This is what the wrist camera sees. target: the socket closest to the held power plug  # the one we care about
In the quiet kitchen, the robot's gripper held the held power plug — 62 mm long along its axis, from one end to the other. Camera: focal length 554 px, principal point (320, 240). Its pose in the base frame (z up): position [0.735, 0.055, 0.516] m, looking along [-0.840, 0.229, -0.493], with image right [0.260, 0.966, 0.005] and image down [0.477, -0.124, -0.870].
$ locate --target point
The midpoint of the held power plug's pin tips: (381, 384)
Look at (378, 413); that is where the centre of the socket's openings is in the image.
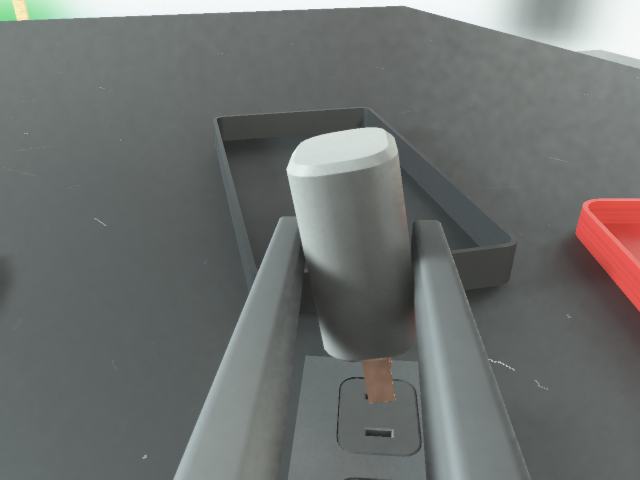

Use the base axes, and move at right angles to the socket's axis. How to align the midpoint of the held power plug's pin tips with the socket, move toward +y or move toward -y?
+y
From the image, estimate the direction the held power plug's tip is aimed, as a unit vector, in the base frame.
[0.15, 0.15, -0.98]
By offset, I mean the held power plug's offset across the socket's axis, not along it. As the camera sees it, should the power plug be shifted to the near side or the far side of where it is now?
the far side
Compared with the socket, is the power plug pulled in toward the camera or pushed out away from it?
Pulled in
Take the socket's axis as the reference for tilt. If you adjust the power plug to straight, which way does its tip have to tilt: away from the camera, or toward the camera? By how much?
Away from the camera, 4 degrees
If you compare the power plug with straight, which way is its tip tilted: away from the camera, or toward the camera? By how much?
Toward the camera, 4 degrees
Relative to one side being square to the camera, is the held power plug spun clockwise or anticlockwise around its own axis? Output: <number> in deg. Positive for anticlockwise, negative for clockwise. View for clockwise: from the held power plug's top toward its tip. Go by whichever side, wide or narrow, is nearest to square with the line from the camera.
-4
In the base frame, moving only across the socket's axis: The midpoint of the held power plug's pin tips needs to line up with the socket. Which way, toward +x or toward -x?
-x
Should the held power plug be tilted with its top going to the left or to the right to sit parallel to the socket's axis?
Right
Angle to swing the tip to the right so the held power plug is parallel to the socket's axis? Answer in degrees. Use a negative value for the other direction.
-11
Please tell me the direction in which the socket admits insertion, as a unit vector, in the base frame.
[0.00, 0.00, -1.00]
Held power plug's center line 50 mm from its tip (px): (349, 197)
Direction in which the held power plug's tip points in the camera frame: [0.18, 0.90, 0.39]
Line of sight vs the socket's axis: 43 degrees
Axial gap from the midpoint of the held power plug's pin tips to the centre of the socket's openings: 14.2 mm
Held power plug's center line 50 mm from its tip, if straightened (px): (395, 203)
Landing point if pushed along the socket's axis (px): (377, 424)
